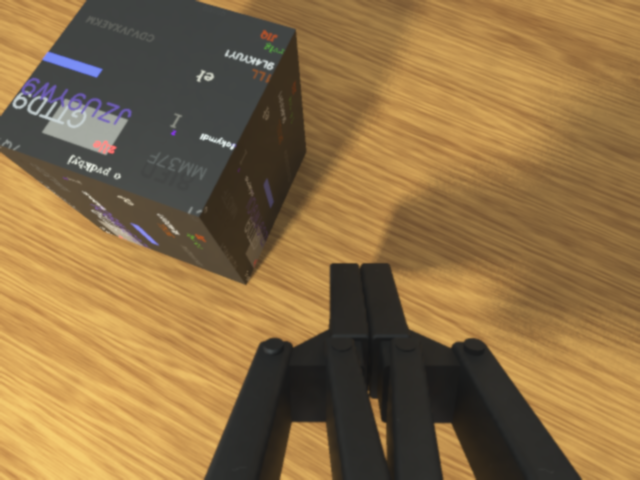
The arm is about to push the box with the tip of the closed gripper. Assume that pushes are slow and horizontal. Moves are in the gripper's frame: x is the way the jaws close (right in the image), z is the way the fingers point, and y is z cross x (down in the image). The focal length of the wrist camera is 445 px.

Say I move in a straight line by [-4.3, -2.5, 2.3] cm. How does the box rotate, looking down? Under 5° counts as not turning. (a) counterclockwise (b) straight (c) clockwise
b

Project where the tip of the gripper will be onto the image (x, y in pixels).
[233, 194]

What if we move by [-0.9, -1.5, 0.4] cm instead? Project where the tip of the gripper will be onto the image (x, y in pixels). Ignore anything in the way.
[329, 242]

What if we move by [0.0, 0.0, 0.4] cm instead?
[357, 282]

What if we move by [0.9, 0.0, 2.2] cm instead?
[379, 259]

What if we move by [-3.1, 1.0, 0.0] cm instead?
[265, 315]

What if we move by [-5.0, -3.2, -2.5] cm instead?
[163, 224]

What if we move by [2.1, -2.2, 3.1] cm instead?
[413, 194]
